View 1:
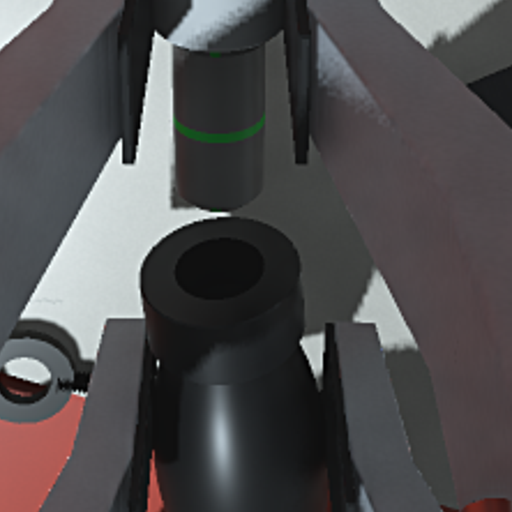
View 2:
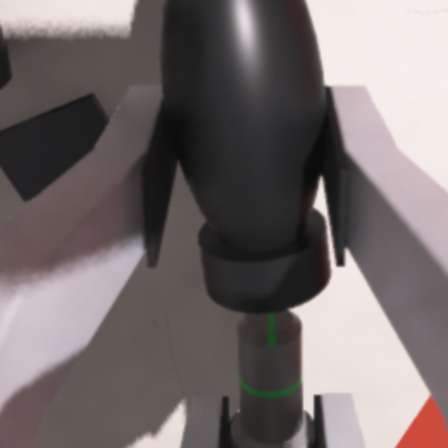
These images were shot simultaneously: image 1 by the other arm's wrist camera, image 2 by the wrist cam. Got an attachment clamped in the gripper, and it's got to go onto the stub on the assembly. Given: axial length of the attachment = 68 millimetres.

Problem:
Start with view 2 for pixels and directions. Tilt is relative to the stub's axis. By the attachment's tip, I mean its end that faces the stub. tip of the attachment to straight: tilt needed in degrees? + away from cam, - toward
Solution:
+3°
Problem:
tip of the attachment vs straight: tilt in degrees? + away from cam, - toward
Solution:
-3°
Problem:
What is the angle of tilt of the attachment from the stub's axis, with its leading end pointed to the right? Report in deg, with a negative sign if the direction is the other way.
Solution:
5
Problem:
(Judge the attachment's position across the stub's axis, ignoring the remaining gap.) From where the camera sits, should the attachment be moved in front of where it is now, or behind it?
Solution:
behind
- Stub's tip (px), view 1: (219, 193)
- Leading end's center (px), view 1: (219, 267)
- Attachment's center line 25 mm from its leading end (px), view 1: (233, 386)
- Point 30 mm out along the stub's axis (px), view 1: (220, 346)
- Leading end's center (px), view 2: (268, 278)
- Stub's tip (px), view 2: (269, 318)
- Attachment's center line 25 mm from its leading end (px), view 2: (253, 166)
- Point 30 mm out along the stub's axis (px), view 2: (266, 192)
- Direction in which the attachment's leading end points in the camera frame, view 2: [0.11, 0.94, 0.32]
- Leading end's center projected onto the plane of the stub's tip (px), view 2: (269, 326)
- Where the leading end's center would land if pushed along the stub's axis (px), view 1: (219, 204)
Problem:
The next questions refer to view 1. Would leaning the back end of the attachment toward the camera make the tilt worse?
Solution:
No
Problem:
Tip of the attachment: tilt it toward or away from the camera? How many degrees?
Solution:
Away, 2°
